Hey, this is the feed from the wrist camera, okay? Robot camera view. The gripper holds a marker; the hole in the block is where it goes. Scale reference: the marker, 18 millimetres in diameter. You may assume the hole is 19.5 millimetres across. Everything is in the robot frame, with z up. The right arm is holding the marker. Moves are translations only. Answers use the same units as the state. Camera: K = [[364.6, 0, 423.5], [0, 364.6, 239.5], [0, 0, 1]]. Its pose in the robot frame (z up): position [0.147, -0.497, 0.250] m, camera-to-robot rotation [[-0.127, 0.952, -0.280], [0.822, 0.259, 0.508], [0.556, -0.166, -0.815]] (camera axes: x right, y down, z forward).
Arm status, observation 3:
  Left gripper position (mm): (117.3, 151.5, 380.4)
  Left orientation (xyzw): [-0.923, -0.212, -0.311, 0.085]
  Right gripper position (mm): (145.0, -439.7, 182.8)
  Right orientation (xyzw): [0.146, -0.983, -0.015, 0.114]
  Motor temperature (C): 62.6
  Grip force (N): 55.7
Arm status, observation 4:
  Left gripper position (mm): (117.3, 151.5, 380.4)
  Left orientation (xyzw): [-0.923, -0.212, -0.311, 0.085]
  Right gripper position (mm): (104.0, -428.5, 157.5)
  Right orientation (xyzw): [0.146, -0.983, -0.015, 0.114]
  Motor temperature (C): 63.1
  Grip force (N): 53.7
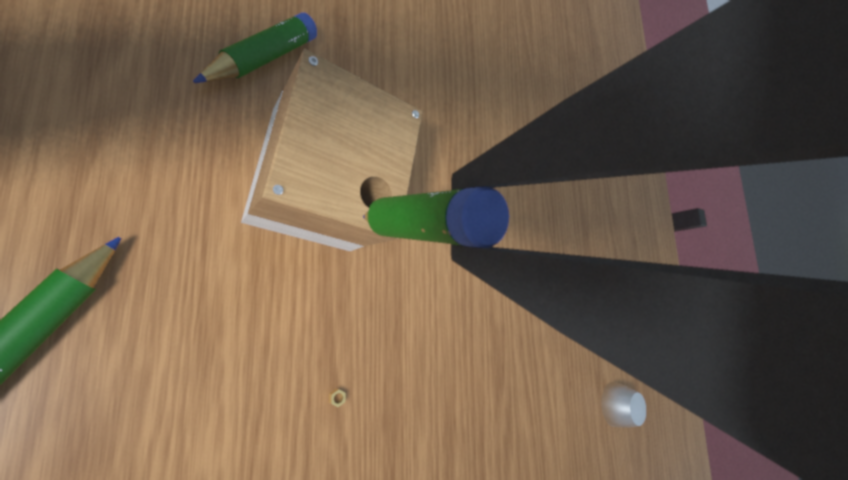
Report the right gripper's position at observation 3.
(145.0, -439.7, 182.8)
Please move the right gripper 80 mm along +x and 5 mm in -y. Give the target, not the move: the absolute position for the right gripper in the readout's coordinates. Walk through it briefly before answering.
Now at (104.0, -428.5, 157.5)
Move by (80.0, -5.0, 0.0)
x: 104.0 + 80.0 = 184.0
y: -428.5 - 5.0 = -433.5
z: 157.5 + 0.0 = 157.5
So: (184.0, -433.5, 157.5)
